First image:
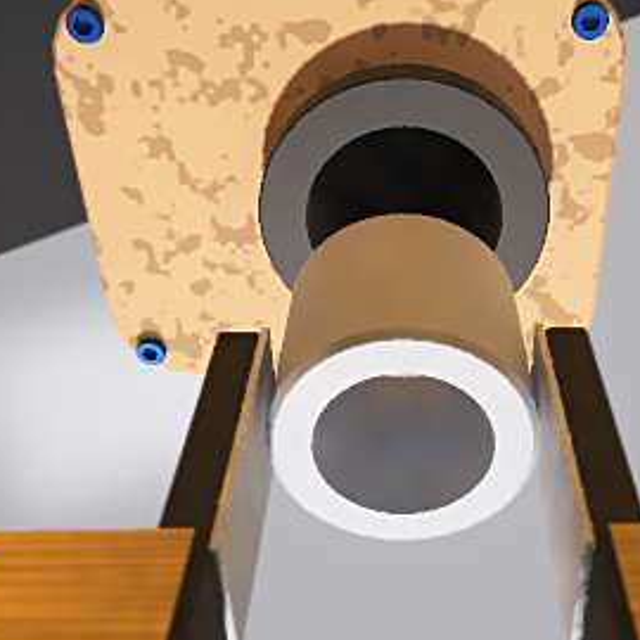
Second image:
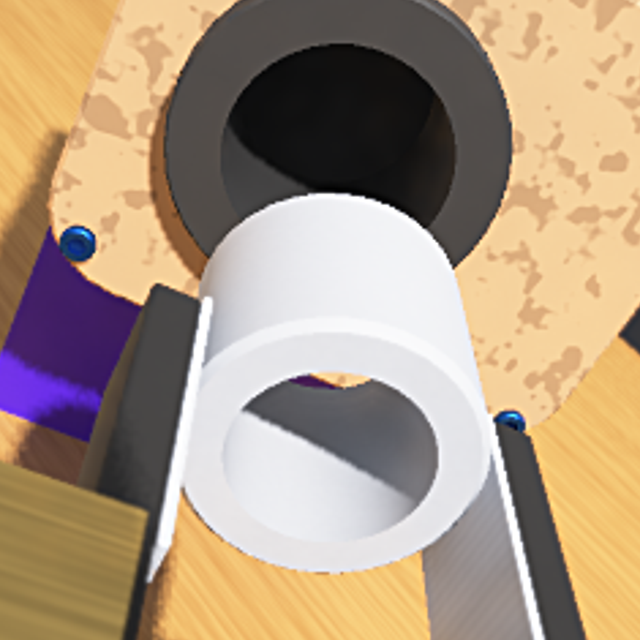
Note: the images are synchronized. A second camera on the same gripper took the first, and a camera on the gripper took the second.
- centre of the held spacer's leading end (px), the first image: [403, 316]
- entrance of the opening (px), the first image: [404, 221]
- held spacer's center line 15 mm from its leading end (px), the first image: [403, 403]
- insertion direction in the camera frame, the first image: [0.00, -0.57, 0.82]
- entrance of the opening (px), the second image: [338, 163]
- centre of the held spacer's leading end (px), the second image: [328, 316]
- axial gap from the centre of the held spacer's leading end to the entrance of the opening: 29.1 mm
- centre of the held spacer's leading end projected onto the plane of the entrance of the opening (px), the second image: [326, 187]
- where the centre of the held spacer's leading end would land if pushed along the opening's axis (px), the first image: [403, 199]
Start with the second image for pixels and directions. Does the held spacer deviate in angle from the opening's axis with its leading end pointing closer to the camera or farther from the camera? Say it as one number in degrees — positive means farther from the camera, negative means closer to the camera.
0
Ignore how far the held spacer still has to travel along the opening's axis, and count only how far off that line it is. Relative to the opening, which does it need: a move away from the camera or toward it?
toward
